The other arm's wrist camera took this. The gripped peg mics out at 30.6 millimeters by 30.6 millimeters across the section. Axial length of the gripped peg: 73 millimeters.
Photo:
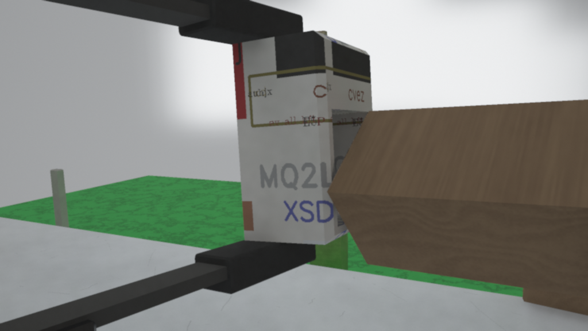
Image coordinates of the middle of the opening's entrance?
[355, 164]
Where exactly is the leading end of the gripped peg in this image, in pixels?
[364, 187]
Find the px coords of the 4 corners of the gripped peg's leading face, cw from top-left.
[365, 117], [393, 184], [363, 257], [326, 191]
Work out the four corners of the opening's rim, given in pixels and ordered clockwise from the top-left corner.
[331, 108], [370, 111], [375, 209], [337, 227]
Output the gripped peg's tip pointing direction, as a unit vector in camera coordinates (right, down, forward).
[-0.81, -0.02, 0.59]
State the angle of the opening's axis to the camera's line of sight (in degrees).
69
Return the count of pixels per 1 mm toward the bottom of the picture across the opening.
3.5
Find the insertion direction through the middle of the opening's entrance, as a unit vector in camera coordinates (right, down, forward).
[-0.88, 0.02, 0.47]
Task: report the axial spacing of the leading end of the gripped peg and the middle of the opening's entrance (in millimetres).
2.9
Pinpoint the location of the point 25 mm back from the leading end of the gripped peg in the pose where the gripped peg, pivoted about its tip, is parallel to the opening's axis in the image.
[455, 187]
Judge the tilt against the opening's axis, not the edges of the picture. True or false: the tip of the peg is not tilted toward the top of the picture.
False
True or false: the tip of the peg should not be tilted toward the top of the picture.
True
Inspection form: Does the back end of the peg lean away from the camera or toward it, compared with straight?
The back end leans 8° toward the camera.
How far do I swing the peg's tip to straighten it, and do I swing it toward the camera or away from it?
8°, toward the camera
